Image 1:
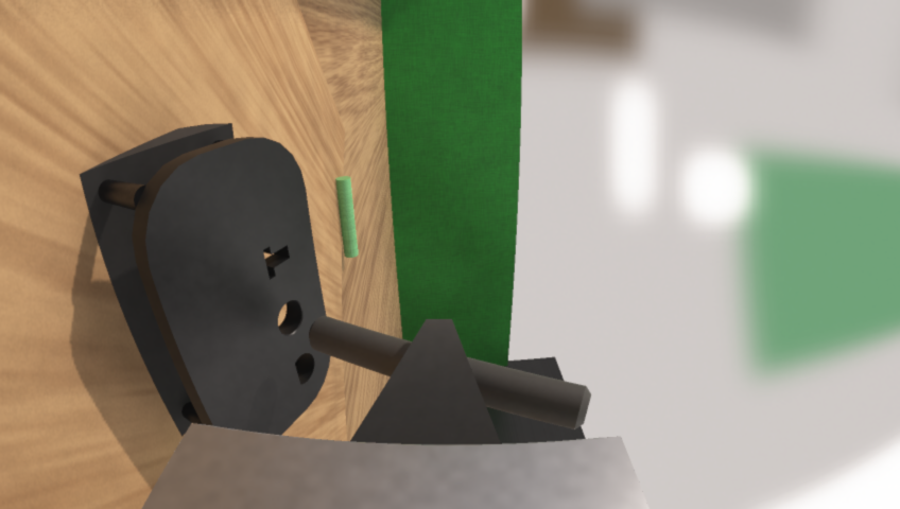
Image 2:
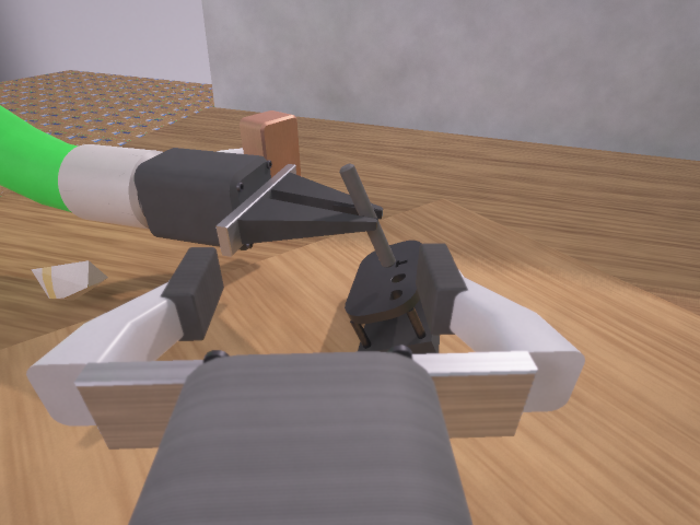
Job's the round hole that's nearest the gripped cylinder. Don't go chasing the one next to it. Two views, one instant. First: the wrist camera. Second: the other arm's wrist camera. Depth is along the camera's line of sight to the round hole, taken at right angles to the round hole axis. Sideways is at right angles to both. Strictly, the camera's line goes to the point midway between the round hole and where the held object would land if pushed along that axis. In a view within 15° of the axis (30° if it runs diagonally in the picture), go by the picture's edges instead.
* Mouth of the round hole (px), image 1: (290, 318)
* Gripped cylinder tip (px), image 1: (316, 331)
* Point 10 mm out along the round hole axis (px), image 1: (322, 328)
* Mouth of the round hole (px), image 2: (398, 277)
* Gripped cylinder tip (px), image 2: (389, 264)
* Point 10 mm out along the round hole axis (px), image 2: (392, 263)
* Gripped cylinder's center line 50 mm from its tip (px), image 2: (354, 185)
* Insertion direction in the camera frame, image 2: [0.40, 0.81, 0.42]
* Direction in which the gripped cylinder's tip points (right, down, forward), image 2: [0.40, 0.81, 0.42]
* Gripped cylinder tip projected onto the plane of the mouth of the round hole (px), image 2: (395, 278)
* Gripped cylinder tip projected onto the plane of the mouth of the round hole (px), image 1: (286, 320)

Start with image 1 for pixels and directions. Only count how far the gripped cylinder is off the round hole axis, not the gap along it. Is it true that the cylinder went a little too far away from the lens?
No

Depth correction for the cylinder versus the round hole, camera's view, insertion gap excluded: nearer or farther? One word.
farther

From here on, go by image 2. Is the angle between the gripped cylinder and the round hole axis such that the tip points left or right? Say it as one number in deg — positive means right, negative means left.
0.0

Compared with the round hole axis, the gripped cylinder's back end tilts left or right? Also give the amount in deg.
0.0 degrees

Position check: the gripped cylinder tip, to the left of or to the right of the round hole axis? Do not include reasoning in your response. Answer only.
Left

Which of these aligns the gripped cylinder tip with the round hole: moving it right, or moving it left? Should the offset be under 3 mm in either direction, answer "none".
none
